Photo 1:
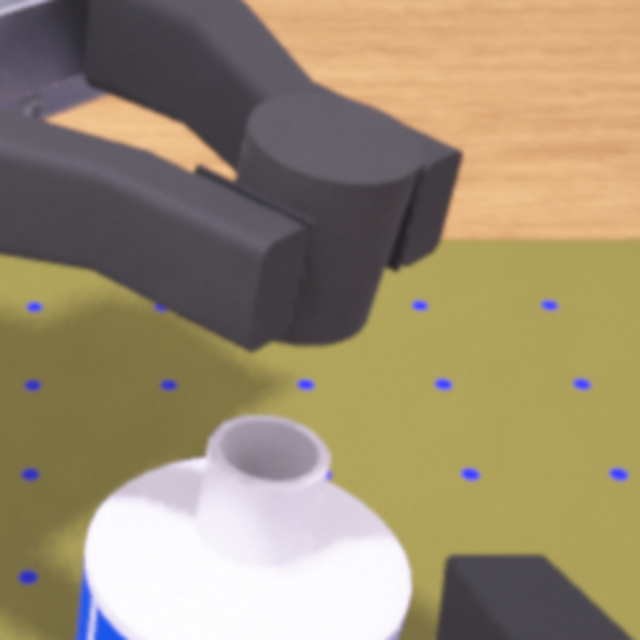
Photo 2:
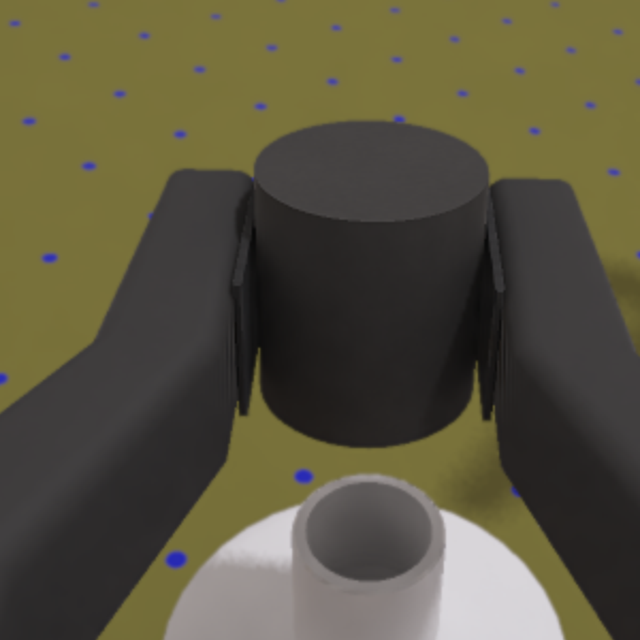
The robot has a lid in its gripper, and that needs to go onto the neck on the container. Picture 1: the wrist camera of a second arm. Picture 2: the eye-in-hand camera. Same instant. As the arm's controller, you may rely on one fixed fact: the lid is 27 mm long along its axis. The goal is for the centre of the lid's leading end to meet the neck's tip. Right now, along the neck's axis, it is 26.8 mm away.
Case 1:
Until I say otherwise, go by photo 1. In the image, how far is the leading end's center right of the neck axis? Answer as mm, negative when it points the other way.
-1.5
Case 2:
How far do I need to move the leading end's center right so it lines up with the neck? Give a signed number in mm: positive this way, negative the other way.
1.5
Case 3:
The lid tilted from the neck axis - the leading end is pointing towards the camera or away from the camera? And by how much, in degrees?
2° away
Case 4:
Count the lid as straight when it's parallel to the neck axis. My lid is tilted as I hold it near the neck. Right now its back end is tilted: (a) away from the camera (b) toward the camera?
b
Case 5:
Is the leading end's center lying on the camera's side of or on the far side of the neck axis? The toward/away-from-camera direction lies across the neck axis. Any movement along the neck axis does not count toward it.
far side
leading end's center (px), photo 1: (289, 299)
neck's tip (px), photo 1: (269, 449)
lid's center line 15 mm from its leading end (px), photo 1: (314, 212)
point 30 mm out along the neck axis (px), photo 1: (301, 288)
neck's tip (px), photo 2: (369, 529)
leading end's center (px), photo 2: (366, 380)
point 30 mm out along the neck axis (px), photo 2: (375, 345)
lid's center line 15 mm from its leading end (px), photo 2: (369, 265)
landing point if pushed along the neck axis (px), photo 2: (362, 543)
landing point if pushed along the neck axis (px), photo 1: (261, 441)
